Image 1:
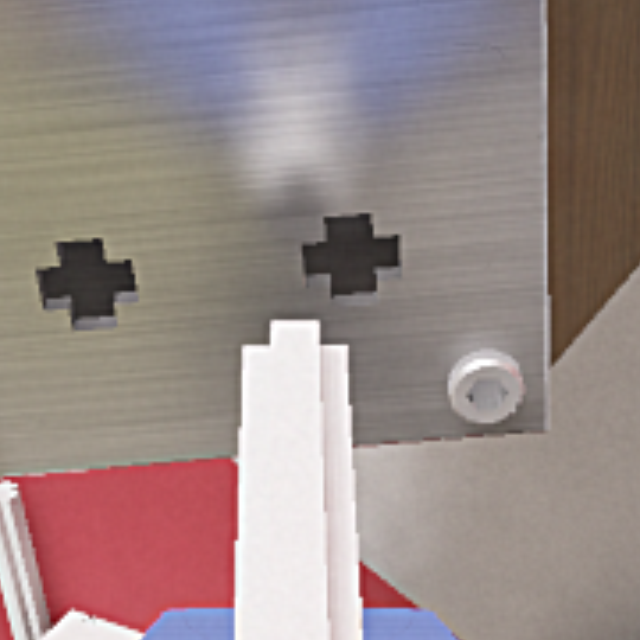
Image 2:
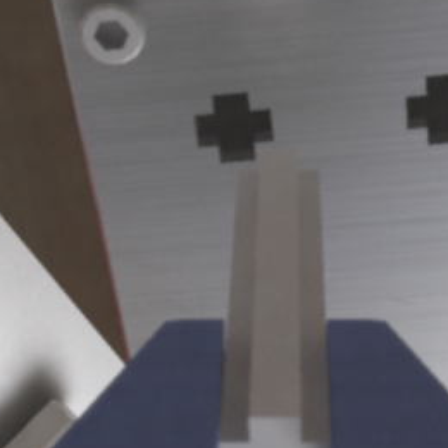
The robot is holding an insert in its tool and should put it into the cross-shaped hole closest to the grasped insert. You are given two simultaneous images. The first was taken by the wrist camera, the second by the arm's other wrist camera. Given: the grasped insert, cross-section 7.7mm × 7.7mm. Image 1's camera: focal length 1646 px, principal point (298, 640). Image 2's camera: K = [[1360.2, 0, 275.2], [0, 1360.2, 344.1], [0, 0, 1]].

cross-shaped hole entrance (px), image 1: (351, 261)
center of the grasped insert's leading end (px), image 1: (294, 365)
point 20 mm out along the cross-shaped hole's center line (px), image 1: (358, 380)
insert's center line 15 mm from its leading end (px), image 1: (296, 484)
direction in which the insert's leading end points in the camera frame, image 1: [-0.01, -0.67, 0.74]
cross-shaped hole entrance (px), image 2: (233, 128)
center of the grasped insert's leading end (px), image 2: (278, 186)
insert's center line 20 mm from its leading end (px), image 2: (277, 297)
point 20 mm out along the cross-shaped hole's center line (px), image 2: (228, 234)
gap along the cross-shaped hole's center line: 14.4 mm
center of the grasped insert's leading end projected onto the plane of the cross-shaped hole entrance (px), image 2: (278, 113)
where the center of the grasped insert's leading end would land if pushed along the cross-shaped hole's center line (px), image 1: (295, 281)

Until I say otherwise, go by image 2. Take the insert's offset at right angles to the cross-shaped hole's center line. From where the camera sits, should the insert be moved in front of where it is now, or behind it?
behind

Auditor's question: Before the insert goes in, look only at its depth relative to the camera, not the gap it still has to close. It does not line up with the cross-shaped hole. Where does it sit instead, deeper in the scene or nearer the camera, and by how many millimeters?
Nearer the camera, 1.9 mm

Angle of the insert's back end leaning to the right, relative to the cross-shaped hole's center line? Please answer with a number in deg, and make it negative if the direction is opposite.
-0.6

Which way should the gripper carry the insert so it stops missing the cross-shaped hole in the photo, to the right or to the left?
It should carry it to the left.

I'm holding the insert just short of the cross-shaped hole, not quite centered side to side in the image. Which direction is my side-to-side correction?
Leftward.

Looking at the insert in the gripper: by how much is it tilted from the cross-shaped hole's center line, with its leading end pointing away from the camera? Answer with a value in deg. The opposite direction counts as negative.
4.1

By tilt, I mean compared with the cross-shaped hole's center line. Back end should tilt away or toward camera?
away

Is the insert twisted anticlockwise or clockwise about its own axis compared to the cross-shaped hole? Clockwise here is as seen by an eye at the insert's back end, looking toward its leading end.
clockwise

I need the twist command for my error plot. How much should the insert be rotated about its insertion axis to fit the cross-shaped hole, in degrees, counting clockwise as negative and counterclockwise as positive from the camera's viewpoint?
5.7°
